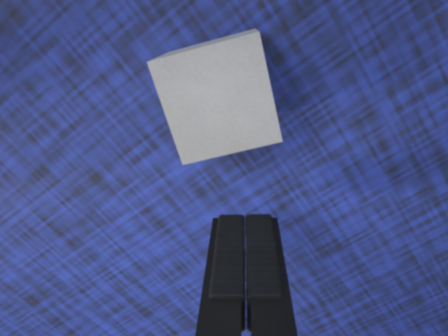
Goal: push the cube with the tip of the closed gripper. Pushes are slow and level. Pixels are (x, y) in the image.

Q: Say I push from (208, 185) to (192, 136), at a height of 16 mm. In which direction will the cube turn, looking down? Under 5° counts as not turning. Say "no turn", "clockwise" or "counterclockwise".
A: clockwise
